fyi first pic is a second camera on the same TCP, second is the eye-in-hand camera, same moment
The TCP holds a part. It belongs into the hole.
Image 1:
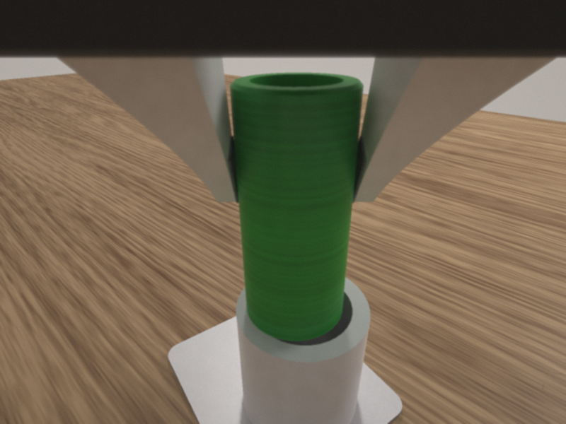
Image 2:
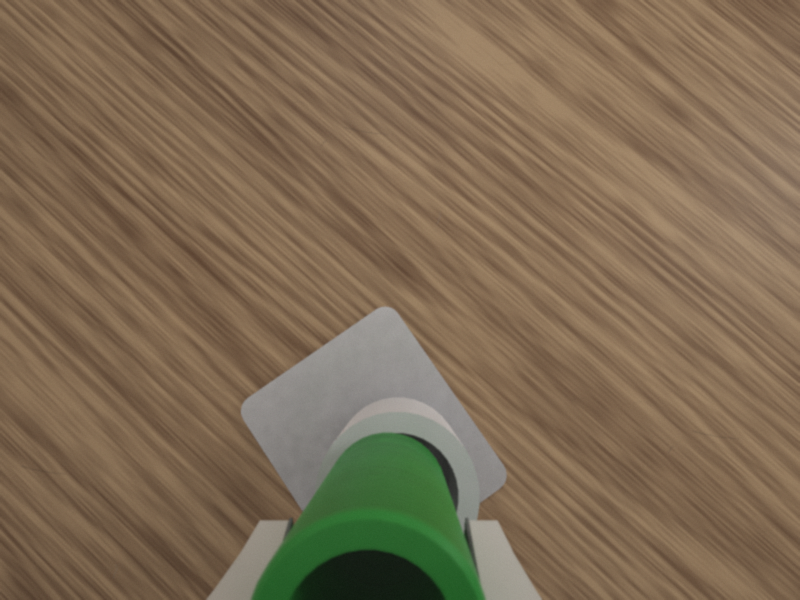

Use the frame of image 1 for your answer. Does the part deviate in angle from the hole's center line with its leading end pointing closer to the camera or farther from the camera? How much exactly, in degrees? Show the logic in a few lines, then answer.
Leading end at (294, 303)
50 mm back along its center line: (295, 179)
If it were straight, that would be at (296, 180)
The difference has a component of 0.8 px farther from the camera
At about 1.31 px/mm, that's 0.8 / 1.31 = 0.6 mm
Its rear end leans asin(0.6 / 50) = 1° that way, so its leading end points closer to the camera
Answer: closer, 1°
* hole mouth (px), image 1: (302, 305)
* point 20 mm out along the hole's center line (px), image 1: (304, 262)
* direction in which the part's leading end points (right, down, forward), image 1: [0.01, 0.88, 0.47]
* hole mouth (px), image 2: (397, 495)
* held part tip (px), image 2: (386, 493)
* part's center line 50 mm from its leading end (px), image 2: (378, 560)
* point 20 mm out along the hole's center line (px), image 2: (396, 517)
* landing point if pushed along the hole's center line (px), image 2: (386, 493)
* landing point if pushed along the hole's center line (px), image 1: (294, 303)
